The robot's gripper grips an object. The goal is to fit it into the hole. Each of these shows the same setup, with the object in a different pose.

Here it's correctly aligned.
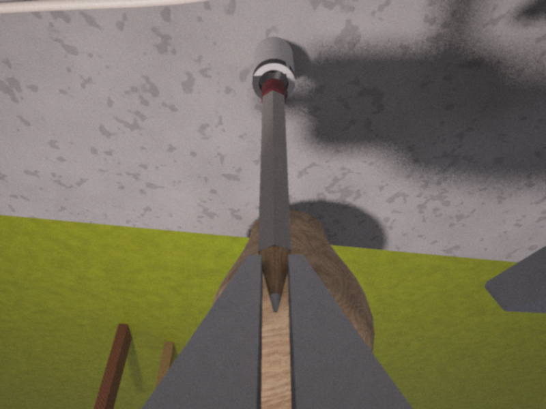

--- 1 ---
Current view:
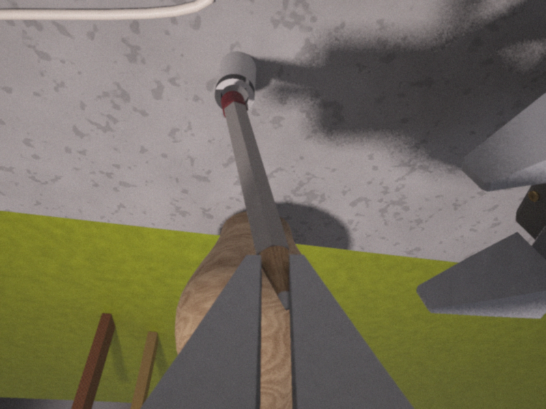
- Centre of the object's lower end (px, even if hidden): [232, 100]

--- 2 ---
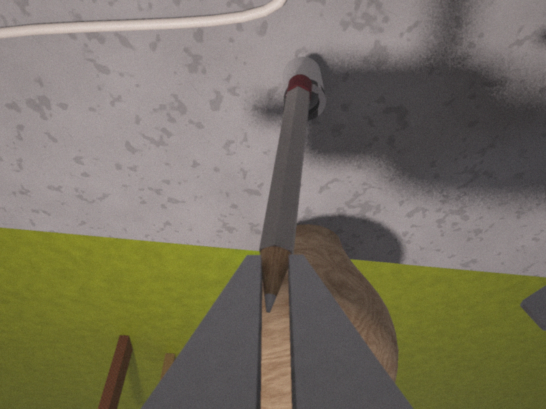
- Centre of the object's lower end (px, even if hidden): [300, 84]

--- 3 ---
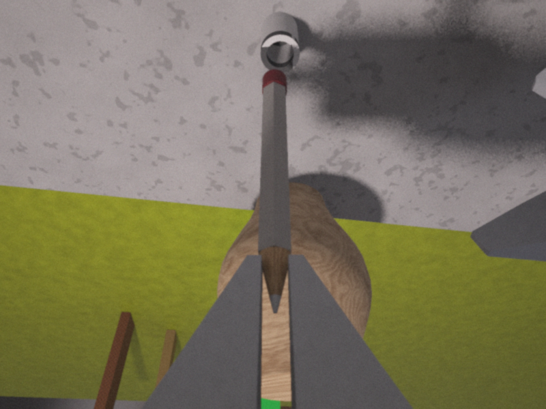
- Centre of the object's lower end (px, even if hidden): [274, 79]

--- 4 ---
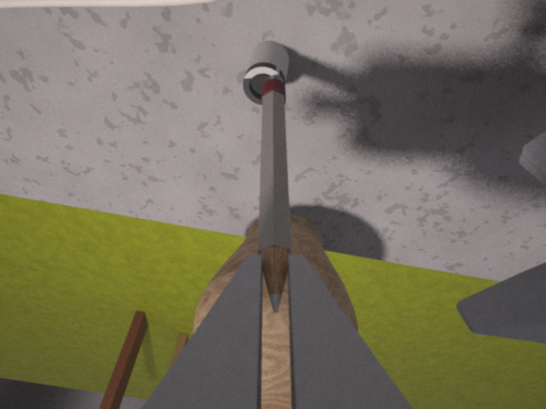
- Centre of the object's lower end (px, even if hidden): [273, 88]

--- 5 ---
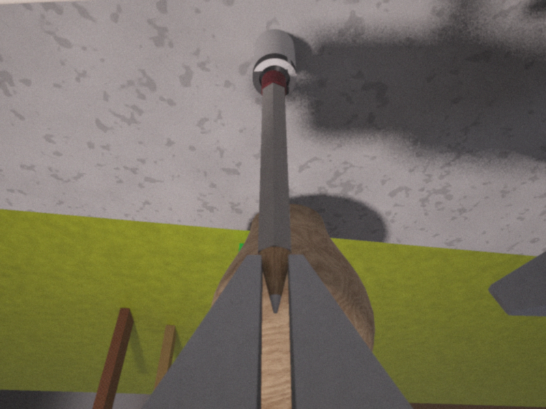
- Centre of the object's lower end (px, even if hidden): [273, 80]

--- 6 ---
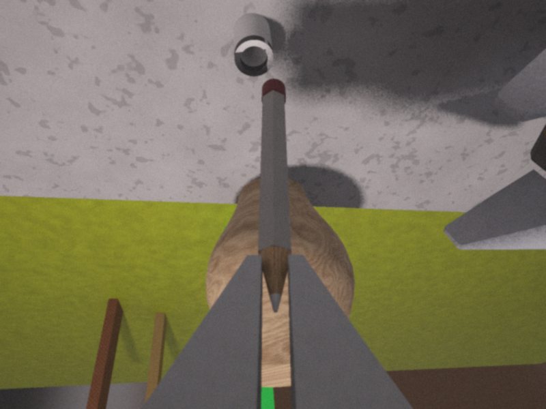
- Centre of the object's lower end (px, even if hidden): [273, 88]

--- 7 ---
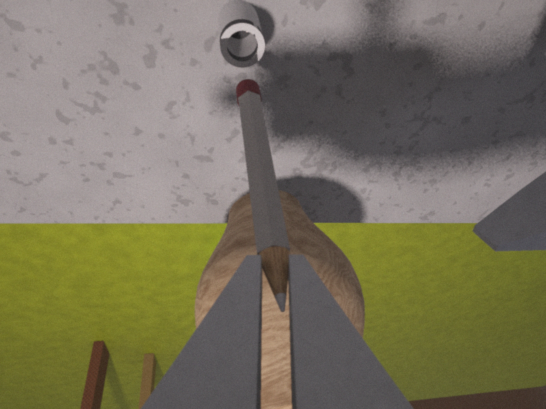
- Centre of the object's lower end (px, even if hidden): [247, 88]
